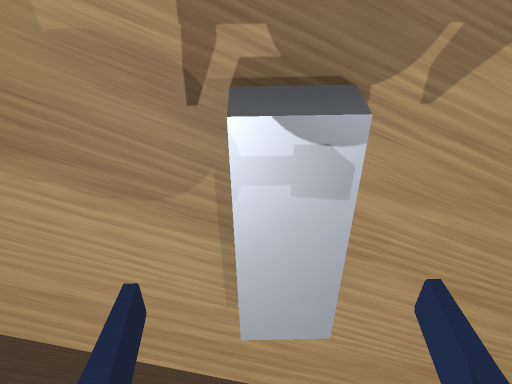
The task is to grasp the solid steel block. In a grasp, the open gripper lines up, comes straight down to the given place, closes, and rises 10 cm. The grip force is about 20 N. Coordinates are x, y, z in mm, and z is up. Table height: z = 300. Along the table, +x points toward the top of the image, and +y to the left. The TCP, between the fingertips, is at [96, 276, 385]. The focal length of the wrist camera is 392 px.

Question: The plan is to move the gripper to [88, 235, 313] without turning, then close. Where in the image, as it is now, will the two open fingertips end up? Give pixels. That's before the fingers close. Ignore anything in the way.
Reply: [258, 187] and [446, 185]

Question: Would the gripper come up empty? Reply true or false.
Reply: true
